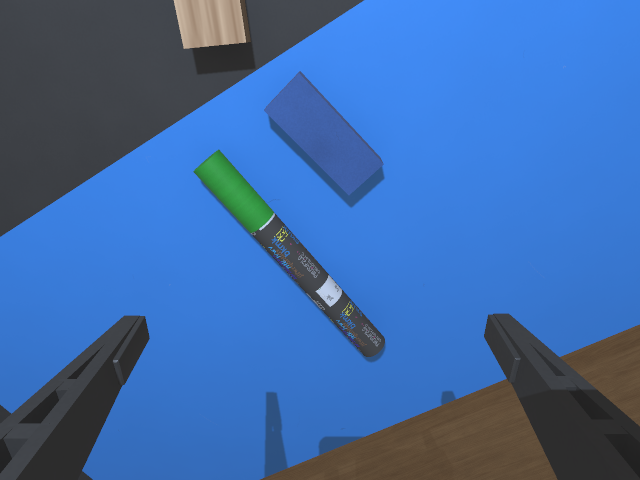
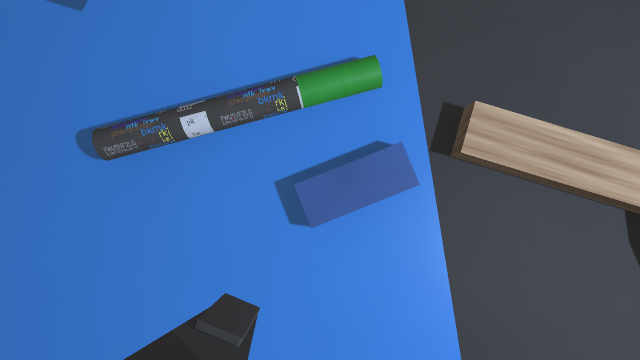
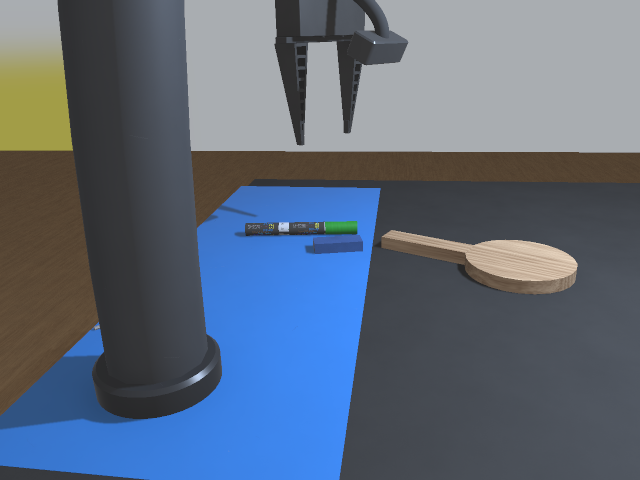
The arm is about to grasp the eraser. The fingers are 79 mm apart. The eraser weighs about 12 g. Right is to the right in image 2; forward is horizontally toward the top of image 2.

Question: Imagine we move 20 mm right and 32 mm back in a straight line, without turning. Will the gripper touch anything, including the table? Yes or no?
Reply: No
